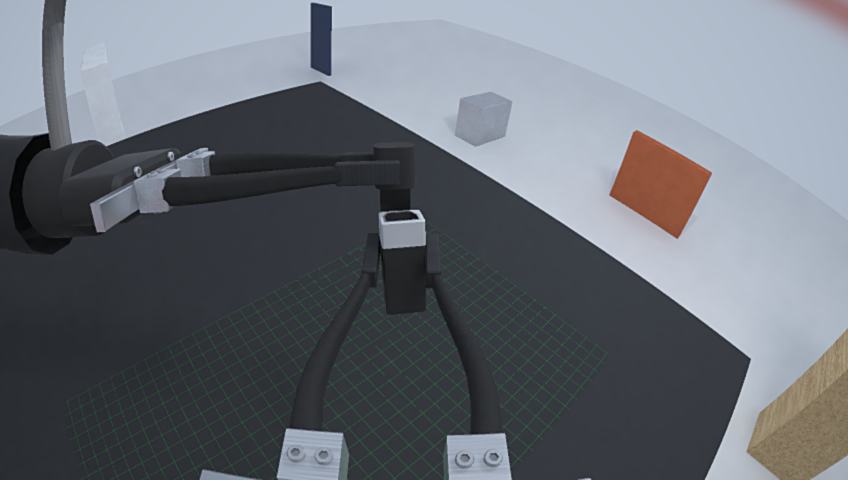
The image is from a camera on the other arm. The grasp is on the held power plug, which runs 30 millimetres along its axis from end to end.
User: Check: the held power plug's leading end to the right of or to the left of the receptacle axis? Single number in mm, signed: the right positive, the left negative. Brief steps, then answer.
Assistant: Tip at [395, 207], receptacle at [401, 216]
Gap along the axis ≈ 0.4 mm
Pushed straight in, it lands at [395, 207]
Its miss has a component of 5.2 px to the left
Scale that way ≈ 2.18 px/mm
Offset = 5.2 / 2.18 = 2.4 mm
So: -2.4
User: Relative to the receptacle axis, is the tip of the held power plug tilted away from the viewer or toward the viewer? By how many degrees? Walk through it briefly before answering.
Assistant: If it were straight, the held power plug would be seen about 73° from end-on
It's seen about 72° from end-on
Its rear end leans 73 - 72 = 1° toward the viewer, so its tip points away from the viewer
So: Away, 1°
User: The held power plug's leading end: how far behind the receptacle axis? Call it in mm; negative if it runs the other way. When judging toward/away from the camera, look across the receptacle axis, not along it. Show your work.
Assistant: Tip at [395, 207], receptacle at [401, 216]
Gap along the axis ≈ 0.4 mm
Pushed straight in, it lands at [395, 207]
Its miss has a component of 8.7 px away from the viewer
Scale that way ≈ 0.66 px/mm
Offset = 8.7 / 0.66 = 13.2 mm
So: 13.2
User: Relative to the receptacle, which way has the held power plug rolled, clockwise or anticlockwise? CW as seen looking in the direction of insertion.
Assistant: Clockwise
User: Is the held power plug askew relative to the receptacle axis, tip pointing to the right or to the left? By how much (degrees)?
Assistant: Left, 1°
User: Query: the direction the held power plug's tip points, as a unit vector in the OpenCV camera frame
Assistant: [0.00, 0.92, 0.39]
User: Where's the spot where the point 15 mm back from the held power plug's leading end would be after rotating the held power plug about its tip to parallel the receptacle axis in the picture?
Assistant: [394, 176]
